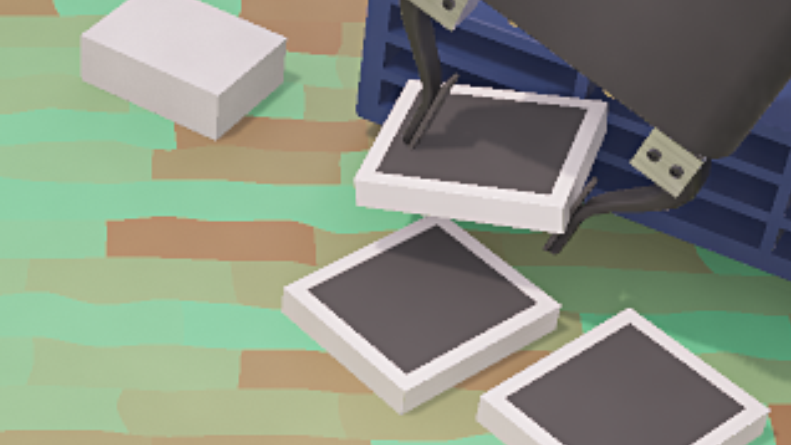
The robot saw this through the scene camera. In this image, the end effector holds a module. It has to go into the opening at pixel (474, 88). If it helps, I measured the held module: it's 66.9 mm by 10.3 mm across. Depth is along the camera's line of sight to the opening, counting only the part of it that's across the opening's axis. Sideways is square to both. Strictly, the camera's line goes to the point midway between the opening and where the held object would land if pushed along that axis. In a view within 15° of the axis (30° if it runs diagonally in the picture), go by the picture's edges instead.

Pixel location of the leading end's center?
(507, 103)
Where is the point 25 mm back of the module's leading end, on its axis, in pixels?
(486, 146)
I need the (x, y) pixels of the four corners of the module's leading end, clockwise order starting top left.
(409, 79), (607, 101), (607, 128), (411, 105)
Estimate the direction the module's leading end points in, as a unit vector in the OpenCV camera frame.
[0.35, -0.66, 0.66]
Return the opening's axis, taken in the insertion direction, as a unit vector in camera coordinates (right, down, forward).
[0.49, -0.60, 0.63]
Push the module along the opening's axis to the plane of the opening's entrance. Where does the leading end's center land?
(513, 95)
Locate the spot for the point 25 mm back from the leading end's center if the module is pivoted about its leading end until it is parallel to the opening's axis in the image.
(475, 142)
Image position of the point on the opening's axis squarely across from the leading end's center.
(467, 96)
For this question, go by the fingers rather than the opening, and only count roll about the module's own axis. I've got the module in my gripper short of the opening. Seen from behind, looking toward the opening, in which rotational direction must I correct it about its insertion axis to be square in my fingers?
Clockwise
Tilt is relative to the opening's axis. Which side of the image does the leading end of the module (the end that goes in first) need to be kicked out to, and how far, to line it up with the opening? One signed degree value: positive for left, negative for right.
-8°
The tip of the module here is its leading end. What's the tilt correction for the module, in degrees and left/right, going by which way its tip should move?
8° right
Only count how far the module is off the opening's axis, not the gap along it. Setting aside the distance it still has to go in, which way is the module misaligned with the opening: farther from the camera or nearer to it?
Nearer
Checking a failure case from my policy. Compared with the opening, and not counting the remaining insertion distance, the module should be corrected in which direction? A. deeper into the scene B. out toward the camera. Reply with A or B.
A
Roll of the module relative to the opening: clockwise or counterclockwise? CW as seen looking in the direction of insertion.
counterclockwise
